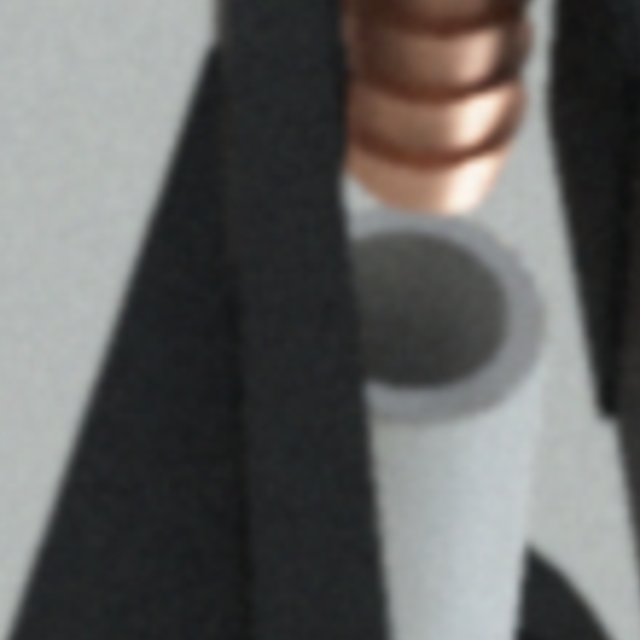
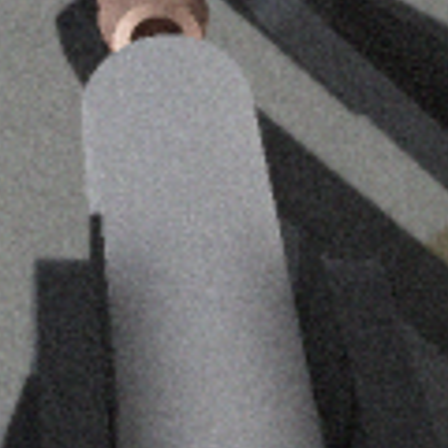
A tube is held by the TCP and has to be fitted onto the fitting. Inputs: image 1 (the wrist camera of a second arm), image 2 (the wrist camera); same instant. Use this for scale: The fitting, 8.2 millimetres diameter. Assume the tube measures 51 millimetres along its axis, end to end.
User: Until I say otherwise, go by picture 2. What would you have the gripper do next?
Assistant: It's lined up and straight, so push it straight on.

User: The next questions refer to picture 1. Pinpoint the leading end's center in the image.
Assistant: (408, 308)

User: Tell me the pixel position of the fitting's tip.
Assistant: (421, 153)

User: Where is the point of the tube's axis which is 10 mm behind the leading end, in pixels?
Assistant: (396, 457)

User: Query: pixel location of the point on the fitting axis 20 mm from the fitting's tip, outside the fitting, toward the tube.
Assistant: (396, 461)

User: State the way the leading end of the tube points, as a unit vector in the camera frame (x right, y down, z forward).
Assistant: [0.00, -0.79, -0.62]

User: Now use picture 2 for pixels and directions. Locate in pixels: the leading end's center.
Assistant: (166, 106)

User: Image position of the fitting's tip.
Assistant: (157, 40)

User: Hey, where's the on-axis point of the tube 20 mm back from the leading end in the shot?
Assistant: (189, 267)

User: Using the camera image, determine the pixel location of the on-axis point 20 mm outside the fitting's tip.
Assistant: (177, 184)

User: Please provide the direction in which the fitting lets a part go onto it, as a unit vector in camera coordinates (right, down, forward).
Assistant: [0.04, -0.44, 0.90]

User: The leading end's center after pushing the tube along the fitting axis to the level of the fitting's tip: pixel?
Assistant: (157, 40)

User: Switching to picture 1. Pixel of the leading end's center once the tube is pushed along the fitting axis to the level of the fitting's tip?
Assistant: (421, 153)
